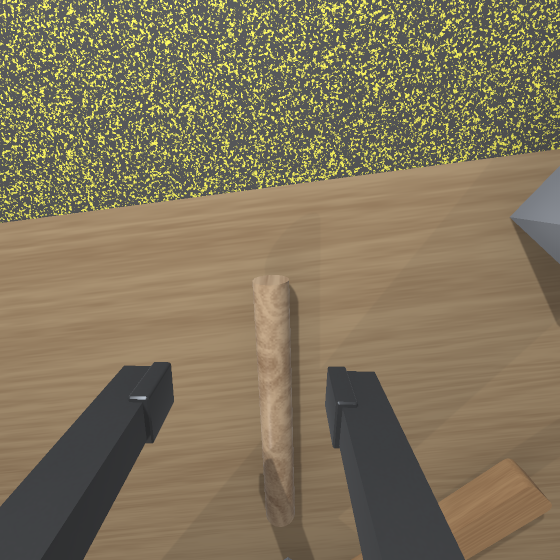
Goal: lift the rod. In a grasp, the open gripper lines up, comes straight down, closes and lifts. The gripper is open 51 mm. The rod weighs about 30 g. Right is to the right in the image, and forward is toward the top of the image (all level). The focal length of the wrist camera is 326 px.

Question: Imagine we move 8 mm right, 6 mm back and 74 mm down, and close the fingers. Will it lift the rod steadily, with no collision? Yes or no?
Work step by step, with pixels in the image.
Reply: Open fingertips: (232, 313) and (323, 315)
Their height above the table: 9 mm
Way in: clear.
The fingers overlap it by 11 mm from their tips.
Width at the pads: 19 mm
Once gripped, the pads press on it head-on.
Weight: about 30 g
Center of mass: (276, 409), 63 mm horizontally from the middle of where it's gripped
The pads can hold that.
Answer: Yes
